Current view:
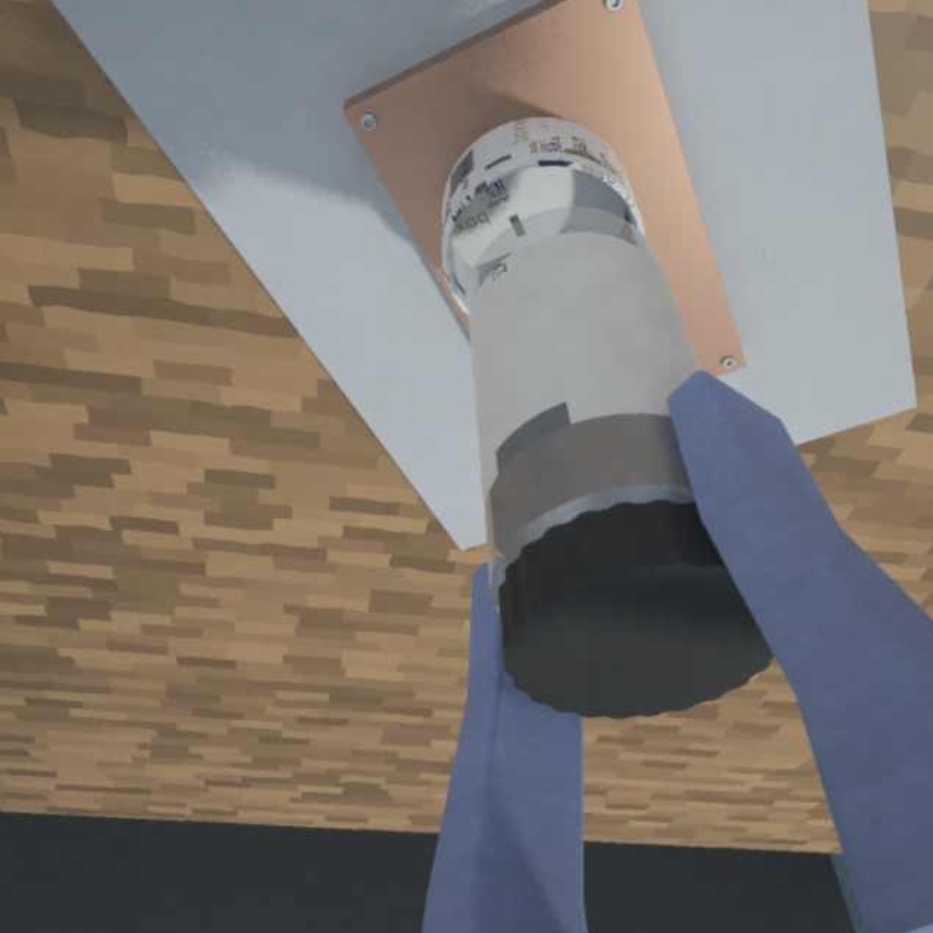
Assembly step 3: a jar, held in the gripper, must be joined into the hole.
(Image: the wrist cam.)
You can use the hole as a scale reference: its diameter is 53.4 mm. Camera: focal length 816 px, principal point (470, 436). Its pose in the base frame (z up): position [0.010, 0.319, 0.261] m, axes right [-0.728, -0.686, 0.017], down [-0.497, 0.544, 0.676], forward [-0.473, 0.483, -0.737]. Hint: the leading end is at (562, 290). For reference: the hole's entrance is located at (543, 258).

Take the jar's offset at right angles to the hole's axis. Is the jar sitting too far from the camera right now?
No

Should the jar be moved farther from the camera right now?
Yes

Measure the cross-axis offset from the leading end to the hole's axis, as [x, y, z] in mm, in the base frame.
[-1.1, 5.0, 0.0]

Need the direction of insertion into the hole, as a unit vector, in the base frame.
[0.00, 0.00, -1.00]

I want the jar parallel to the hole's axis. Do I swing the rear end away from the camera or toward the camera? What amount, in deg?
toward, 2 degrees

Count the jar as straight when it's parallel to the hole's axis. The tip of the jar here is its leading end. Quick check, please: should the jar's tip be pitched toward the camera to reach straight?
No

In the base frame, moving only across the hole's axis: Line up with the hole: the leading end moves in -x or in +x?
-x

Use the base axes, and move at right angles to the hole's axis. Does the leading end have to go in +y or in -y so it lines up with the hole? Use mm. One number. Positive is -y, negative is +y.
-5.0

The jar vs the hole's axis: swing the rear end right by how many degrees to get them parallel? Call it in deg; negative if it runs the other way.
-1

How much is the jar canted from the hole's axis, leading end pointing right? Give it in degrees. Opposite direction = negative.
-1
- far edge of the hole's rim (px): (557, 335)
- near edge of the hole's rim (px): (527, 168)
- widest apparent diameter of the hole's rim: 194 px
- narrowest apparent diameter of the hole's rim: 168 px
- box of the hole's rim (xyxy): [447, 166, 639, 337]
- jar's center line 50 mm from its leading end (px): (593, 425)
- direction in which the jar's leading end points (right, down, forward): [-0.05, -0.69, 0.72]
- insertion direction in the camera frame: [-0.02, -0.68, 0.74]
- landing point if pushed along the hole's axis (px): (554, 244)
